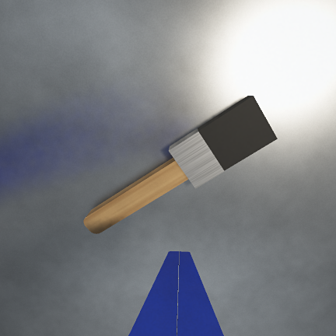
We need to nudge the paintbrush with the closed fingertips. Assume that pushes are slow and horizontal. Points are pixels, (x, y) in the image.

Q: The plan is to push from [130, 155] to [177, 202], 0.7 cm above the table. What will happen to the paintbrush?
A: It slides, and turns counterclockwise by about 25° (seen from above).
